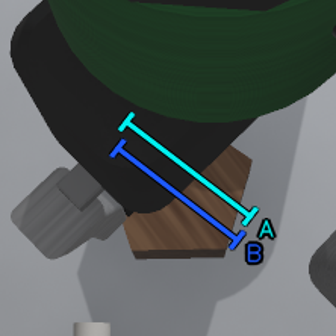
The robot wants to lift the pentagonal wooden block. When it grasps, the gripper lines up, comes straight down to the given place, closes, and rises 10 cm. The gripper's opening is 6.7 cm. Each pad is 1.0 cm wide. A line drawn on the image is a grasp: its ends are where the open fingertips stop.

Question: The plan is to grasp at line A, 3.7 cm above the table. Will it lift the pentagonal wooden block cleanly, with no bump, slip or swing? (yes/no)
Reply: no
